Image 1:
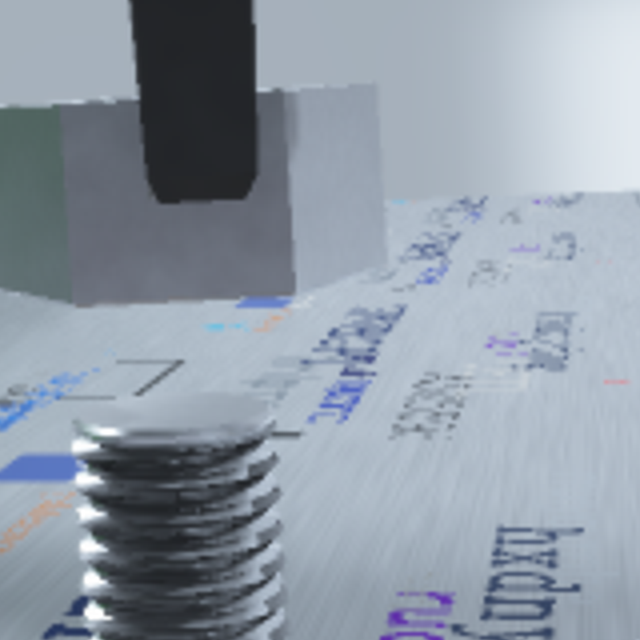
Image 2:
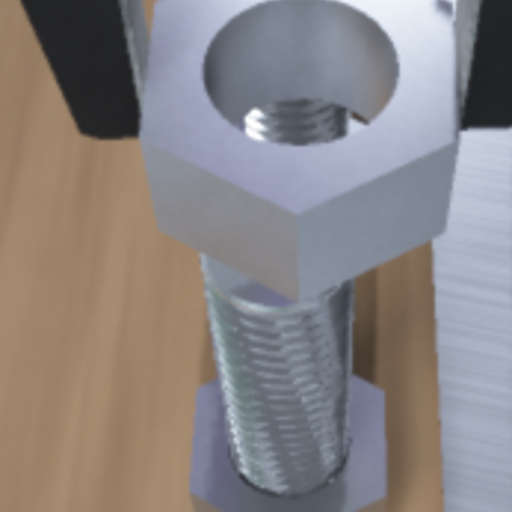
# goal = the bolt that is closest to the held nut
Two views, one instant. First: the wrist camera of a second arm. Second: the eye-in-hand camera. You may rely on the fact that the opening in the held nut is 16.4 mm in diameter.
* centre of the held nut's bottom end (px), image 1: (186,279)
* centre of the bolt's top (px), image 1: (172,410)
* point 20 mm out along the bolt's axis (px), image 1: (155,146)
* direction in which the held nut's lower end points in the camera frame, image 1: [0.06, 1.00, 0.02]
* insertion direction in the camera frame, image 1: [0.06, 1.00, 0.02]
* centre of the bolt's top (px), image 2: (276,243)
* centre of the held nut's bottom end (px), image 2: (302,167)
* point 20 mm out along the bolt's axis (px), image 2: (268,113)
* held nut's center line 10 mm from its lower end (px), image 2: (301,95)
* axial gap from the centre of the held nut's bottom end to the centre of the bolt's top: 10 mm
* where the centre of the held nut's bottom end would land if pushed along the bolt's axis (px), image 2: (304,229)
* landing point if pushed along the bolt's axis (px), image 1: (195,416)
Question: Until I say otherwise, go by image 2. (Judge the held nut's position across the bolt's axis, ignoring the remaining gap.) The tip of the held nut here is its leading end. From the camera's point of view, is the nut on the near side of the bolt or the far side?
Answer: The far side.
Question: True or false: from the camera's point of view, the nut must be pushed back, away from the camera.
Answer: False
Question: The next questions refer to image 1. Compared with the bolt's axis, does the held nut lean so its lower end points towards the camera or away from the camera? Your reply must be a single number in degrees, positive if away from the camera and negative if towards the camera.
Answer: 0
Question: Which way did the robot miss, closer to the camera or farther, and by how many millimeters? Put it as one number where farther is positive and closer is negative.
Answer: -3 mm
